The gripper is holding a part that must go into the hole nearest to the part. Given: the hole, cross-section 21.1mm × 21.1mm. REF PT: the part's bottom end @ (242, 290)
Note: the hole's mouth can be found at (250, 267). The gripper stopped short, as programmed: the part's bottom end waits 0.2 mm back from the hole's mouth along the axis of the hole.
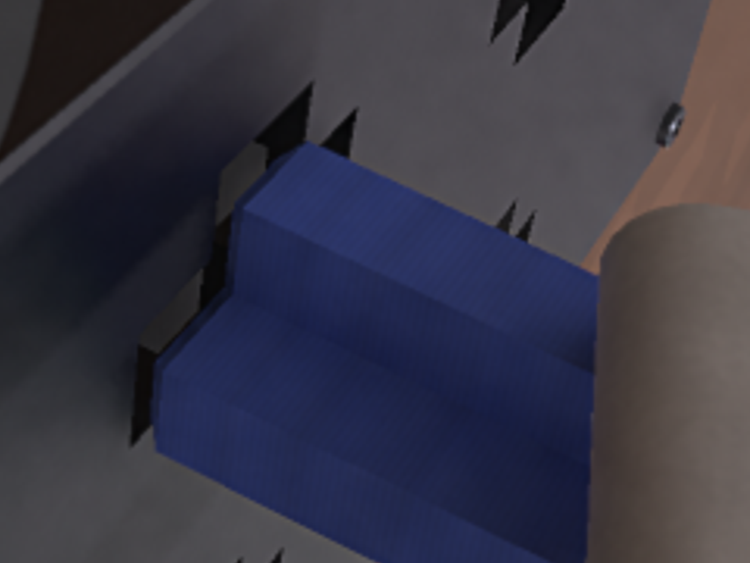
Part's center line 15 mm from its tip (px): (487, 408)
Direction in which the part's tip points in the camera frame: [-0.90, -0.39, 0.18]
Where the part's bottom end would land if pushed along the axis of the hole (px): (238, 288)
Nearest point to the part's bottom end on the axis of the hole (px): (253, 269)
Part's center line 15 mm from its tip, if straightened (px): (486, 409)
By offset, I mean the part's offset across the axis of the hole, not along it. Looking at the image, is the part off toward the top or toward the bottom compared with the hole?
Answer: It's off toward the bottom of the image.
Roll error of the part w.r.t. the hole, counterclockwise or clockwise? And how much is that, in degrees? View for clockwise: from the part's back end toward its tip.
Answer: 0°
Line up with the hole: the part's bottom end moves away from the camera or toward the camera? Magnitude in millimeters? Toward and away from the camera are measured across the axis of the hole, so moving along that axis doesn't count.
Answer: 0.0 mm
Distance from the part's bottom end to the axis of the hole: 1.3 mm
